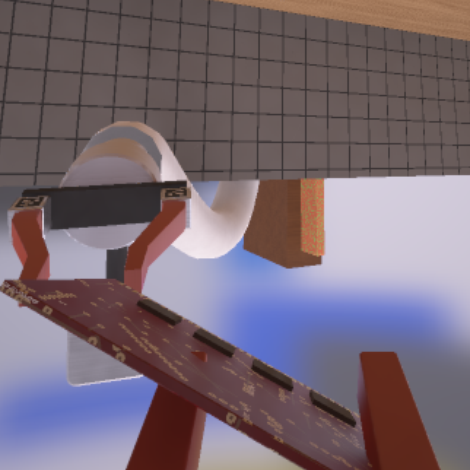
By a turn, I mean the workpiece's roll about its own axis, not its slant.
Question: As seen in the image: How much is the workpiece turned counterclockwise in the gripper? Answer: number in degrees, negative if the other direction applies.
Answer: -25
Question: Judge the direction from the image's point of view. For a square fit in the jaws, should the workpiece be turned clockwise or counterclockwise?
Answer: Counterclockwise
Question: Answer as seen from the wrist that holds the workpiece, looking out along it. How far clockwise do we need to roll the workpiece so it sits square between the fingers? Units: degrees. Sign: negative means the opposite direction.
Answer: -25
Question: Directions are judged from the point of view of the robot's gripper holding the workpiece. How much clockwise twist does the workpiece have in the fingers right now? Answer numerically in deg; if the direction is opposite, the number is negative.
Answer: +25
